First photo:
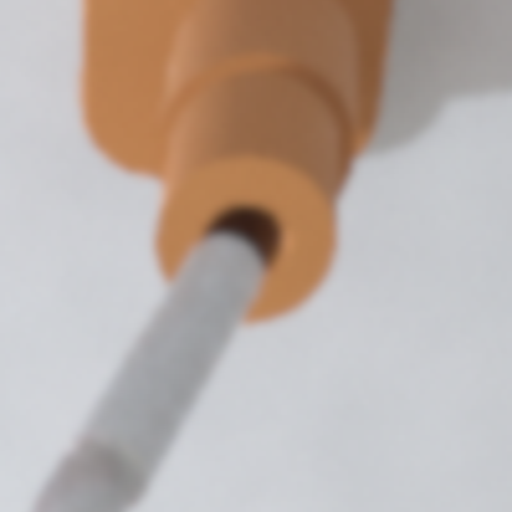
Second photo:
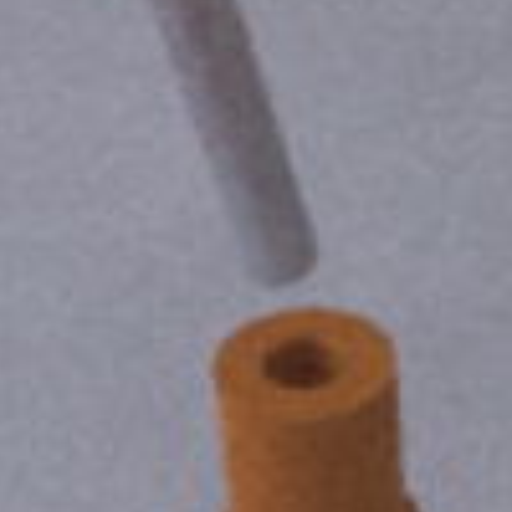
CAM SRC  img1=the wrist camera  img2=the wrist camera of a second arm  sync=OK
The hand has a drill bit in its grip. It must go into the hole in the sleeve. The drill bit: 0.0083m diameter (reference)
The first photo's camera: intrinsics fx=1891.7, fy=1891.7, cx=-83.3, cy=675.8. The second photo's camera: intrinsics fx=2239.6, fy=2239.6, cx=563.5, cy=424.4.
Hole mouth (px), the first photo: (244, 243)
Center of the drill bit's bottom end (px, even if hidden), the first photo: (226, 269)
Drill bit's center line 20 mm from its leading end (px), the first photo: (175, 355)
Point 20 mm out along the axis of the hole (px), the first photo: (236, 327)
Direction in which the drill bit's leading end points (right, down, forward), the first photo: [0.37, -0.58, 0.72]
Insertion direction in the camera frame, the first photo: [0.18, -0.62, 0.77]
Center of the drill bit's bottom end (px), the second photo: (285, 268)
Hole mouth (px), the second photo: (305, 362)
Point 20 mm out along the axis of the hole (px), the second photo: (291, 211)
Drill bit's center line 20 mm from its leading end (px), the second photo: (231, 112)
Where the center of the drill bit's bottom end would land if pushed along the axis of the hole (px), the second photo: (292, 349)
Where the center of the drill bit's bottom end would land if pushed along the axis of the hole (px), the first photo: (231, 224)
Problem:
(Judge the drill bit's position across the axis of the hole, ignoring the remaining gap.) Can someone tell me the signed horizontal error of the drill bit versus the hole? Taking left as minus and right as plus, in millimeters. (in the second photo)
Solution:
-1 mm
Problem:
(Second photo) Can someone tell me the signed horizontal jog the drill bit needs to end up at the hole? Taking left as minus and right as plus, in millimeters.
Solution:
+1 mm
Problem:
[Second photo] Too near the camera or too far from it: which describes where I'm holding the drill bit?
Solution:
Too far from it.
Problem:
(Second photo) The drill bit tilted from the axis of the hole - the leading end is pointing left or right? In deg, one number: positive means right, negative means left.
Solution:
+11
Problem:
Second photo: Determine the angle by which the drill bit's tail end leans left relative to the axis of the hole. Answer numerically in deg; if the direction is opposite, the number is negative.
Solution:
+11
